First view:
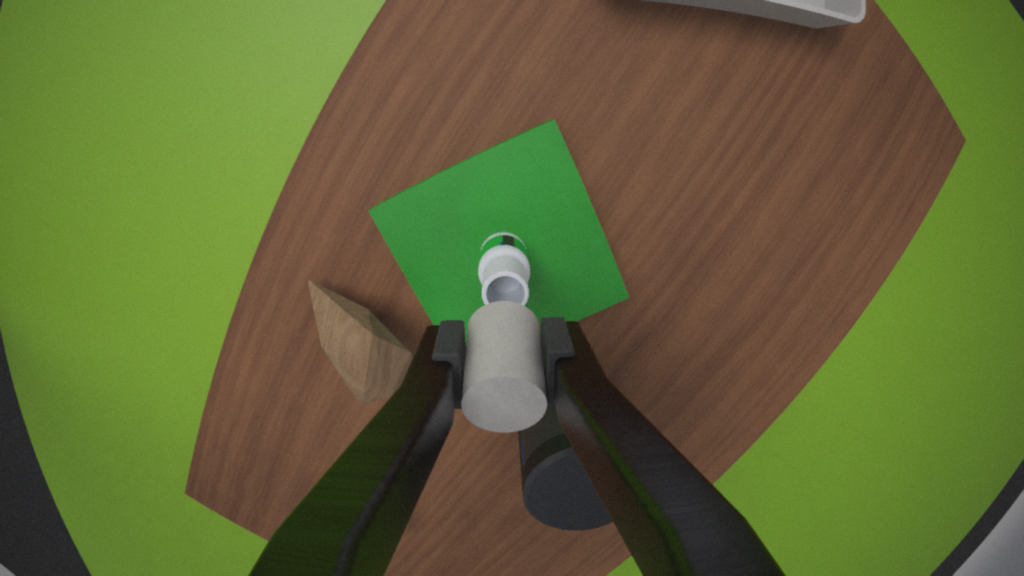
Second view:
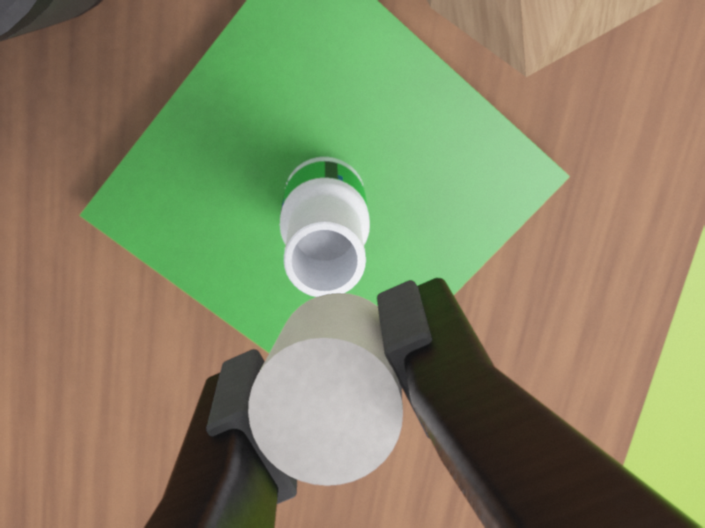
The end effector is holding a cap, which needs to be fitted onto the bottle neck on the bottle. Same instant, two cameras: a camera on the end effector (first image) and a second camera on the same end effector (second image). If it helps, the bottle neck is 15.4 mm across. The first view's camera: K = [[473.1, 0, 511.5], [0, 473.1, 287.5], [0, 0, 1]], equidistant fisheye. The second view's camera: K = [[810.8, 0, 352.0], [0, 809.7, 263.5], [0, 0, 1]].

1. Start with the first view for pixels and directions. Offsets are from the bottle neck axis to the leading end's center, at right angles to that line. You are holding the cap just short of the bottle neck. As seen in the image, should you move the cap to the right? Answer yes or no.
Yes
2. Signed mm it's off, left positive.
1 mm
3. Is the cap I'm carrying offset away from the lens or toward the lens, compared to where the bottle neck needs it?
It's offset toward the lens.
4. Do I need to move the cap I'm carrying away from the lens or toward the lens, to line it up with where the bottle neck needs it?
I need to move it away from the lens.
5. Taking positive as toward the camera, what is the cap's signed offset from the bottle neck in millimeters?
+3 mm
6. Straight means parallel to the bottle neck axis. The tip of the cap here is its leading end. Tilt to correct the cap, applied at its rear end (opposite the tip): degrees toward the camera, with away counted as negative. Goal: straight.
13°
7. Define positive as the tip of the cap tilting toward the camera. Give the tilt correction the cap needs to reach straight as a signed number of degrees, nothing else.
-13
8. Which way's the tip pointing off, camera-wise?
Toward the camera.
